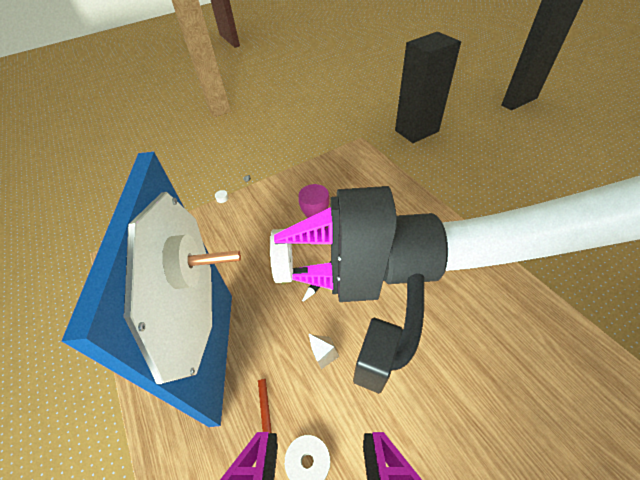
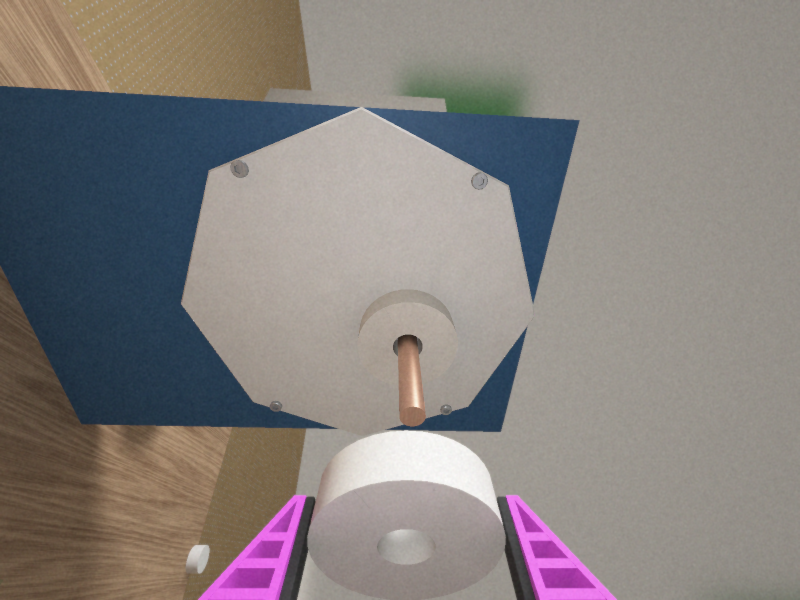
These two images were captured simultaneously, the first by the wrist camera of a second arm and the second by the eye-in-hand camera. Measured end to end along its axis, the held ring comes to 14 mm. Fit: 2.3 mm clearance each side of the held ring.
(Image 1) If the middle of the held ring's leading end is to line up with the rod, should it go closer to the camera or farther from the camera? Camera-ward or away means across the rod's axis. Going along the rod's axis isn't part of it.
Closer
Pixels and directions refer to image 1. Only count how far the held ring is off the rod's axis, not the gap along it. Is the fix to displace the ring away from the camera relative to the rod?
No
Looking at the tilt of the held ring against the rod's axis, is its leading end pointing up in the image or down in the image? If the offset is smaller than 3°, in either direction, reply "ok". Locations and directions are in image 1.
ok
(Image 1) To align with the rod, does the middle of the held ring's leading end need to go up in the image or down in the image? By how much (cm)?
0.38 cm up
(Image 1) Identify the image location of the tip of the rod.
(239, 255)
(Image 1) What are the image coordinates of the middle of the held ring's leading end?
(274, 256)
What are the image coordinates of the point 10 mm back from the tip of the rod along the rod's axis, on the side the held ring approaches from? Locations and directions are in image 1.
(250, 254)
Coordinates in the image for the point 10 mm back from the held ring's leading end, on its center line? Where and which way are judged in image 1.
(285, 255)
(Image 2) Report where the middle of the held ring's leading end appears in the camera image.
(405, 493)
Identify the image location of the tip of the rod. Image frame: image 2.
(412, 416)
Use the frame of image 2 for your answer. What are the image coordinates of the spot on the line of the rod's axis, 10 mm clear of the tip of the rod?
(414, 438)
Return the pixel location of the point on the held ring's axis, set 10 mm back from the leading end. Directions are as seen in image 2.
(406, 530)
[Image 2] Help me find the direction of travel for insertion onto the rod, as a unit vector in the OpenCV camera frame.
[-0.02, -0.46, 0.89]
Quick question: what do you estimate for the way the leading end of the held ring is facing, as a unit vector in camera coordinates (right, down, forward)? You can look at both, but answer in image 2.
[0.00, -0.43, 0.90]
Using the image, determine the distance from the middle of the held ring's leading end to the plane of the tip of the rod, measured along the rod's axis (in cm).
3.11
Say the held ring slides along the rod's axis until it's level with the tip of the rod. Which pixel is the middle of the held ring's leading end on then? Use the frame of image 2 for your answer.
(402, 412)
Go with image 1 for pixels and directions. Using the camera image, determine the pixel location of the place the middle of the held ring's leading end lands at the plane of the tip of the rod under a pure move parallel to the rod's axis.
(240, 259)
